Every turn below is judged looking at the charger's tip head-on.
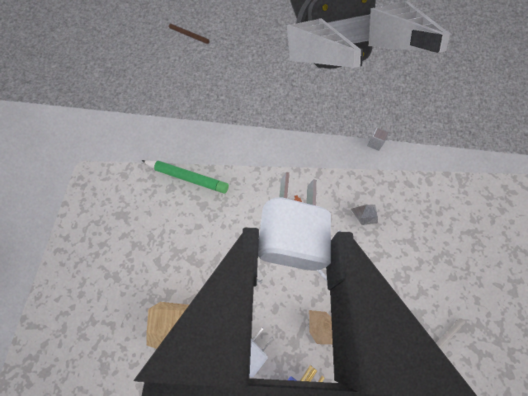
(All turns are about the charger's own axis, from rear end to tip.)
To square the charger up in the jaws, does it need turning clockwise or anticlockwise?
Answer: clockwise
